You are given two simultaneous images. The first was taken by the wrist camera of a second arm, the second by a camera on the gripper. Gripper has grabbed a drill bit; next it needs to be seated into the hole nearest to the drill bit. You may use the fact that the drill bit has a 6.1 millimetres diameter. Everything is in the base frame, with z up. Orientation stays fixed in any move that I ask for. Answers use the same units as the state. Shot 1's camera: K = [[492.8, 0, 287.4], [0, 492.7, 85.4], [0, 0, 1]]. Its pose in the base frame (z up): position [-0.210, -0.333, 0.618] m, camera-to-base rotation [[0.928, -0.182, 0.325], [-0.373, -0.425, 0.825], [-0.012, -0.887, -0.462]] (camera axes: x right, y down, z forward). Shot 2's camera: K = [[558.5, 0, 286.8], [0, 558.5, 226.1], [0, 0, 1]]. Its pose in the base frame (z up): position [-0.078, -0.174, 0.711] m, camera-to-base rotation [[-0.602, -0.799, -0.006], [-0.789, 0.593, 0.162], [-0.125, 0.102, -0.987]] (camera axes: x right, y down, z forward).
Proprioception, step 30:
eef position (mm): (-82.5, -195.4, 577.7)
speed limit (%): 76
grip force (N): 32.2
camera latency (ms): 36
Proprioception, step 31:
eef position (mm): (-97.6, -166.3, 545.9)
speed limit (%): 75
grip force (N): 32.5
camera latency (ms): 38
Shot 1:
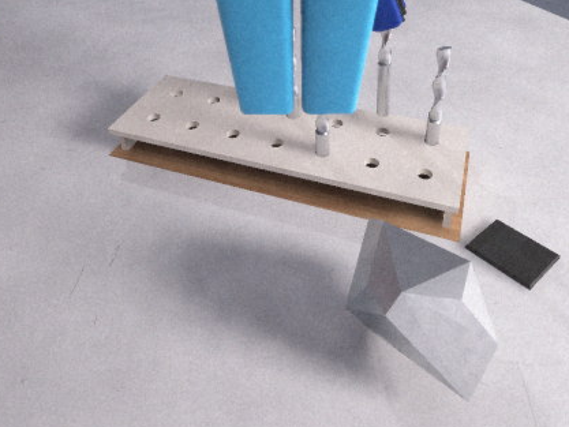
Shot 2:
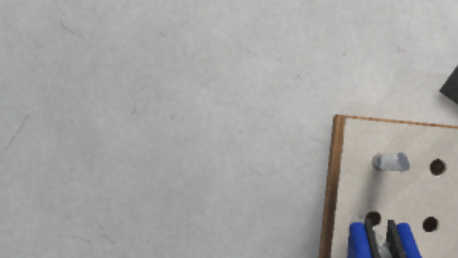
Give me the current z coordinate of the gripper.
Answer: 545.9 mm
